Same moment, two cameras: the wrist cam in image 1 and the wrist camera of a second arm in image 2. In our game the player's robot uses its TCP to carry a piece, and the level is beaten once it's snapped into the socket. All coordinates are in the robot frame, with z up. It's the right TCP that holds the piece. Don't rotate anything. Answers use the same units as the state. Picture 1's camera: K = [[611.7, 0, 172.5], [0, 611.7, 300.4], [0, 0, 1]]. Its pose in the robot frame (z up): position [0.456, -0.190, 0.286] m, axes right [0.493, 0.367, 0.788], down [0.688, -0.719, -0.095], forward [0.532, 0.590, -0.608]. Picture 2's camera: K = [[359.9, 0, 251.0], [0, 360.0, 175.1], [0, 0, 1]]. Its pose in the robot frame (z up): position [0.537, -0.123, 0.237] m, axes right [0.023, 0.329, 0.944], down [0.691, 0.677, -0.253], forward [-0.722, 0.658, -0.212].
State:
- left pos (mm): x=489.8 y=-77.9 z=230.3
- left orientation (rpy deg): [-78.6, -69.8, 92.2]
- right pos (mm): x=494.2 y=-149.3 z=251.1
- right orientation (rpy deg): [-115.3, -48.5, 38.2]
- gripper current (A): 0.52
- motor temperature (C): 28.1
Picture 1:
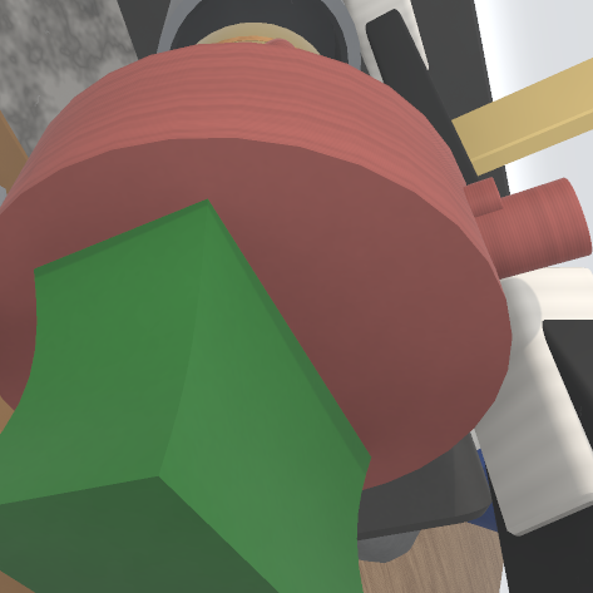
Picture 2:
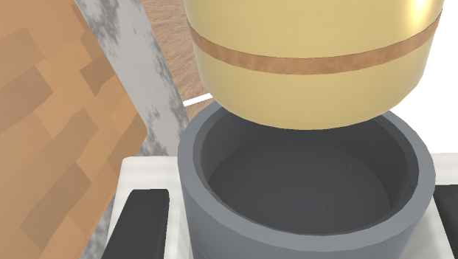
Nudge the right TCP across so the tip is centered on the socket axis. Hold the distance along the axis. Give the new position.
x=495.0 y=-149.0 z=252.0
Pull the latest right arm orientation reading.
[-115.3, -48.5, 38.2]
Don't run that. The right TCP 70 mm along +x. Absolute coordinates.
x=564.2 y=-149.3 z=251.1
